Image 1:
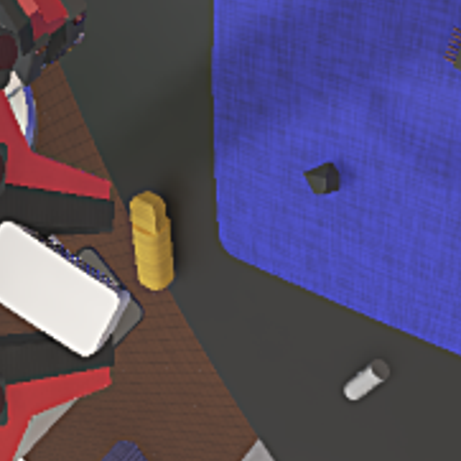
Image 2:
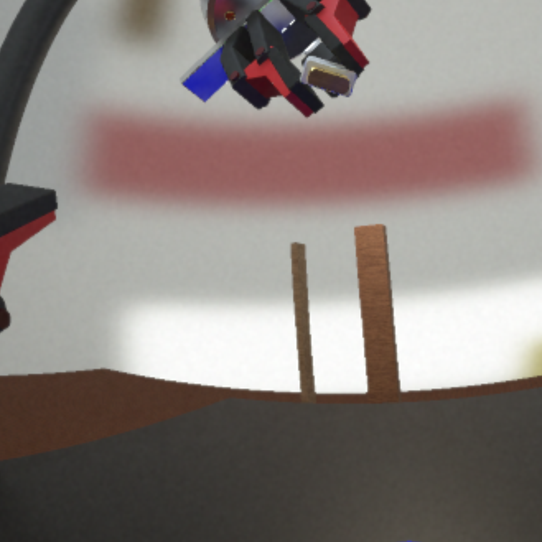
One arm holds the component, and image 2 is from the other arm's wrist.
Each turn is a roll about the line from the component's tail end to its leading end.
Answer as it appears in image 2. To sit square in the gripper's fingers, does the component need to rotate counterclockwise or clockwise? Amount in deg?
31.3° clockwise
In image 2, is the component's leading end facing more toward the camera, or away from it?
Toward
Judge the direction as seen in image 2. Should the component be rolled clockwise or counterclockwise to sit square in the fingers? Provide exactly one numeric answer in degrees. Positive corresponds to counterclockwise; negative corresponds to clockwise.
-31.3
